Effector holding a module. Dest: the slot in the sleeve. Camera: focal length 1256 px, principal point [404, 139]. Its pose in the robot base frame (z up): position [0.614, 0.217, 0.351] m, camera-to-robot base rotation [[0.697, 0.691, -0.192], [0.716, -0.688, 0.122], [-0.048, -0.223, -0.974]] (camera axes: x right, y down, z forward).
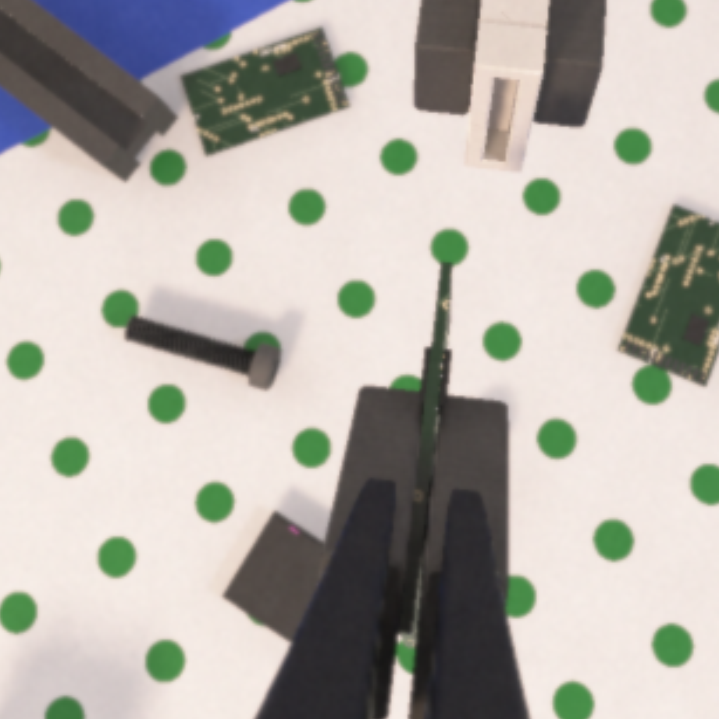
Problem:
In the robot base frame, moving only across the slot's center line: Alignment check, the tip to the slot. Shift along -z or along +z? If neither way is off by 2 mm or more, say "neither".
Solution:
neither
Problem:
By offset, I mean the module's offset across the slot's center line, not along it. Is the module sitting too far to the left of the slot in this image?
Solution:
Yes
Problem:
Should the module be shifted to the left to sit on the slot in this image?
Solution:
No
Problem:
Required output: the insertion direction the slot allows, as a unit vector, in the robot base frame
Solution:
[-0.62, 0.75, -0.21]
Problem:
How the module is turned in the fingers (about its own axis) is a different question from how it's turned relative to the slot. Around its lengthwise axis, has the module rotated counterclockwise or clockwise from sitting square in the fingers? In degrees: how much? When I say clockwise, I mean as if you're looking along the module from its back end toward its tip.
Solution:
Counterclockwise, 2°
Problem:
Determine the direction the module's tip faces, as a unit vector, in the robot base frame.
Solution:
[-0.62, 0.75, -0.21]
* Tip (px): [445, 293]
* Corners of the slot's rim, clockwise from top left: [494, 78], [519, 81], [504, 164], [482, 162]
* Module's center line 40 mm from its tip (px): [412, 596]
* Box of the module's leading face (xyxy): [439, 260, 452, 321]
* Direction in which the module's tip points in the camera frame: [0.12, -0.90, 0.42]
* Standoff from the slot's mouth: 27 mm
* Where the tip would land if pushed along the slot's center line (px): [464, 122]
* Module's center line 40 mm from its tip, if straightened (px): [412, 596]
